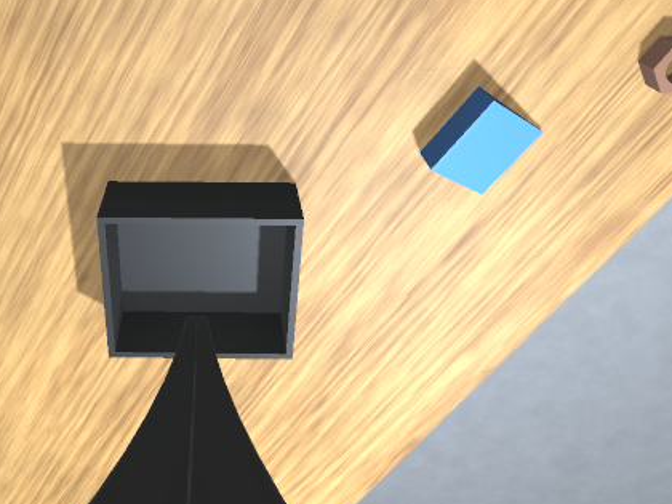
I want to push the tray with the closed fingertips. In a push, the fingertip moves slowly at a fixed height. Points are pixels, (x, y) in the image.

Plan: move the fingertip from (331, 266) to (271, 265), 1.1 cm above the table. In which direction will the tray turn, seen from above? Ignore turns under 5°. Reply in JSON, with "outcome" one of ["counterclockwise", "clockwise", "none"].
{"outcome": "none"}
